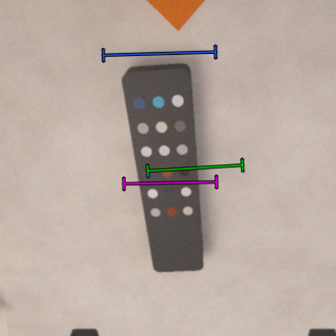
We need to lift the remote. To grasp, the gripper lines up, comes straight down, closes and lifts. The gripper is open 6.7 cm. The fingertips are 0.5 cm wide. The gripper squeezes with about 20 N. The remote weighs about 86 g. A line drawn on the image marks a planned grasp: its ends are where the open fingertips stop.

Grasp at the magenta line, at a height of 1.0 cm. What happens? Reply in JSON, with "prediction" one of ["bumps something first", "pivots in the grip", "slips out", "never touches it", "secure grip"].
{"prediction": "secure grip"}
